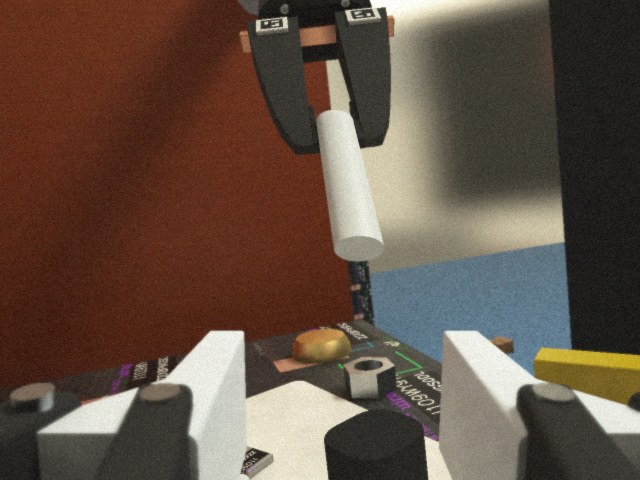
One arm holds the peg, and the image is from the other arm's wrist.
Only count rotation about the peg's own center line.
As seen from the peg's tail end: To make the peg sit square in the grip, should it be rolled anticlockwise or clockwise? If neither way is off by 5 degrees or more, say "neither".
Clockwise
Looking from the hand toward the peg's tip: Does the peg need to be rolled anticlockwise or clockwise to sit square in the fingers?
Clockwise
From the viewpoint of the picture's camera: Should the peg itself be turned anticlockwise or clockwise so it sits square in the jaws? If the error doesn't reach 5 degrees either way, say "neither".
Anticlockwise
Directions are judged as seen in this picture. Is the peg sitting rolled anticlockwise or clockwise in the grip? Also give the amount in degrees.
14 degrees clockwise
